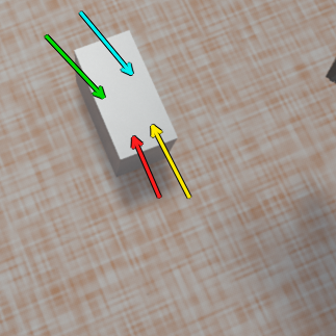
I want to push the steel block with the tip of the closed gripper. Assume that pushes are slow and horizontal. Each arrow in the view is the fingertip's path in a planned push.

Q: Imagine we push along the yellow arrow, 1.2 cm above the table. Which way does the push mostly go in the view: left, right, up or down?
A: up

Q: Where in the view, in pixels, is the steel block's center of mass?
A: (122, 106)

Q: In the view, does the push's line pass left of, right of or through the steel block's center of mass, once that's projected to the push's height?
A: Right of it

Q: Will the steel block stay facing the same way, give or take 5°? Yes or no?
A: No
